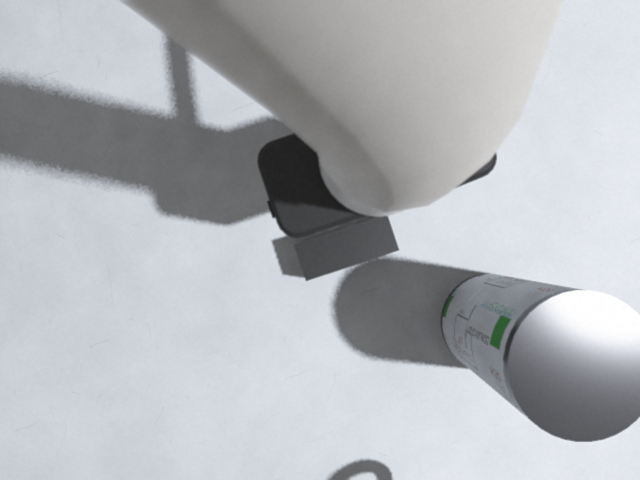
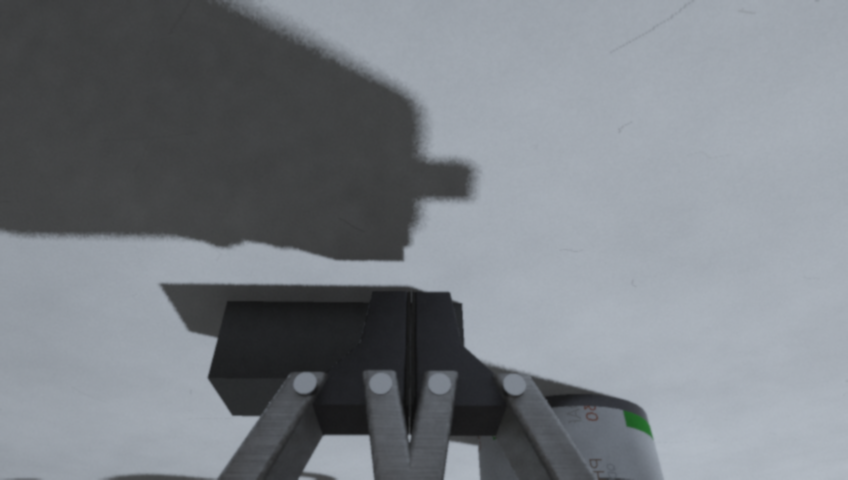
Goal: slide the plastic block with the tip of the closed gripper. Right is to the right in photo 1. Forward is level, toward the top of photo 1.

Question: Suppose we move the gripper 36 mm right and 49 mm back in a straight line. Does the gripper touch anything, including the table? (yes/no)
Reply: yes
